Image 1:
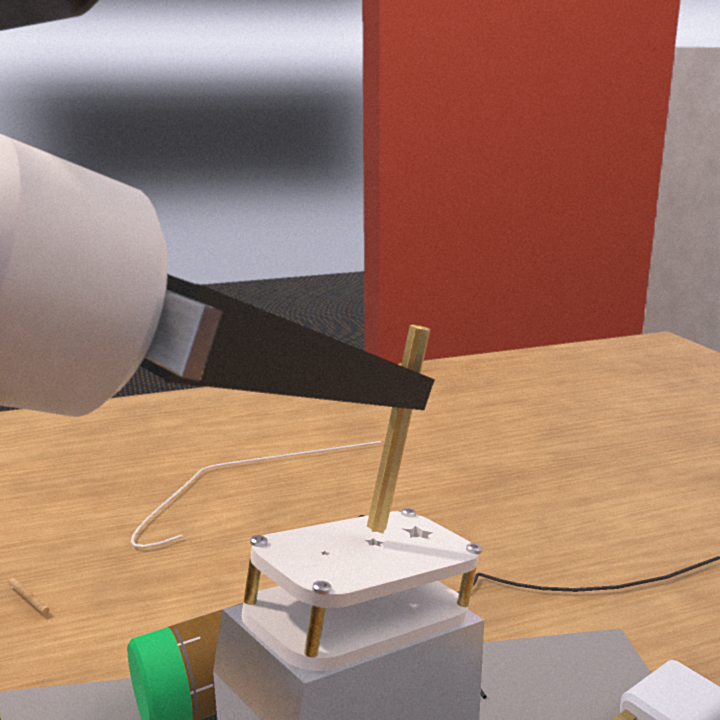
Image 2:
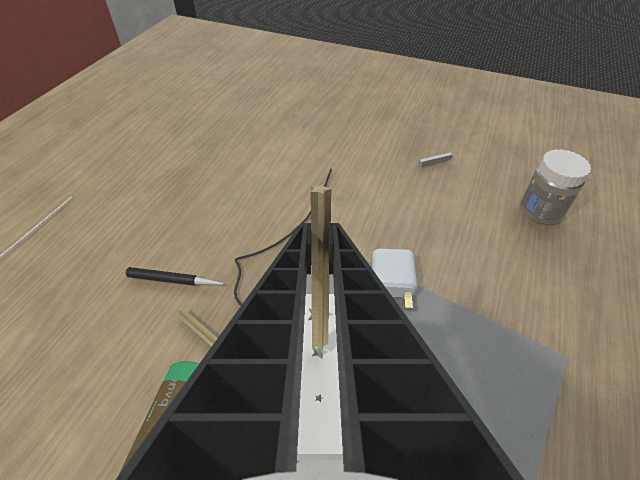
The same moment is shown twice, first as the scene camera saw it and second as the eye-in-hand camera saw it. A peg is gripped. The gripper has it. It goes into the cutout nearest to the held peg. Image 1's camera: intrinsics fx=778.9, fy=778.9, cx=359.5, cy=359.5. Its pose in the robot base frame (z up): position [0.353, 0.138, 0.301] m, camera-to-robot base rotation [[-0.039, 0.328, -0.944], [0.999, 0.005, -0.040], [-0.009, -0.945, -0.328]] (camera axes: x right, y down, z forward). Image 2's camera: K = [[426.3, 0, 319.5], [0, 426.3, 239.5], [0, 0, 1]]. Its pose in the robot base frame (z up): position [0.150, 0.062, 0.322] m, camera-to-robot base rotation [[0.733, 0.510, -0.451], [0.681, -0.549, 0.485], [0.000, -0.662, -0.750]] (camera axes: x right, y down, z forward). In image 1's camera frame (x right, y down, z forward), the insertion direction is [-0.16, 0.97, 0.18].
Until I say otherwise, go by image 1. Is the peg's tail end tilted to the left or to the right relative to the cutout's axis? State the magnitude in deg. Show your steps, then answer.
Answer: Leading end at x=376, y=530
50 mm back along its center line: x=403, y=409
If it were straight, that would be at x=398, y=409
The difference has a component of 4.7 px to the right
At about 2.61 px/mm, that's 4.7 / 2.61 = 1.8 mm
Its tail end leans asin(1.8 / 50) = 2° that way, so its leading end points to the left
So: 2° right
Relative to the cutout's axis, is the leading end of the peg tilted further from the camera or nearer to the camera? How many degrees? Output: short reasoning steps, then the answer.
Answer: Leading end at x=376, y=530
50 mm back along its center line: x=403, y=409
If it were straight, that would be at x=398, y=409
The difference has a component of 1.0 px further from the camera
At about 0.61 px/mm, that's 1.0 / 0.61 = 1.6 mm
Its tail end leans asin(1.6 / 50) = 2° that way, so its leading end points nearer to the camera
So: 2° nearer
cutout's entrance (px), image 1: x=374, y=542
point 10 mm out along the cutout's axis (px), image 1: x=378, y=518
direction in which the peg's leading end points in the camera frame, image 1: [-0.20, 0.97, 0.15]
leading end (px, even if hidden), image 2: x=319, y=344
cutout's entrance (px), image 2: x=319, y=352
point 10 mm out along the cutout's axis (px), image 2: x=319, y=337
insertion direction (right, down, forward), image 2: [0.00, 0.81, 0.58]
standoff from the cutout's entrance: 5.2 mm
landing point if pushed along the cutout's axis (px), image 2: x=319, y=351
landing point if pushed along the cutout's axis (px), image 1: x=374, y=542
